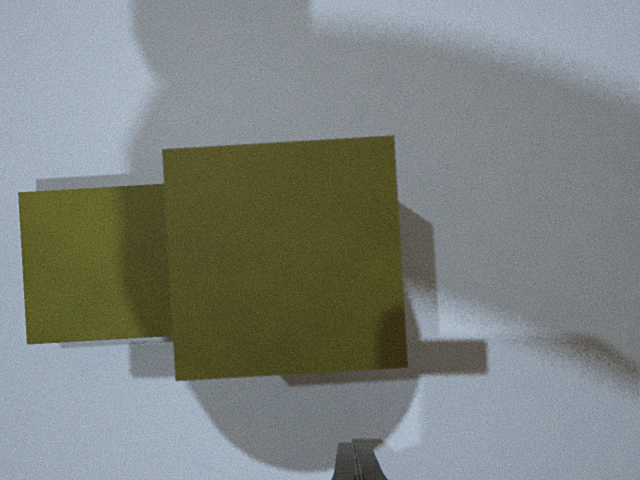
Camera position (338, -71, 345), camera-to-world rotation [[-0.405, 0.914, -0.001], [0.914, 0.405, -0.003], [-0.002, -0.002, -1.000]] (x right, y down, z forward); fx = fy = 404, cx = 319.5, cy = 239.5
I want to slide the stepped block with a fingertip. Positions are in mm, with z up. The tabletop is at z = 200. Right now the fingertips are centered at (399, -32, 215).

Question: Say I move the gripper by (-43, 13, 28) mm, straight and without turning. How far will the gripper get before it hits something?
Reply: All the way
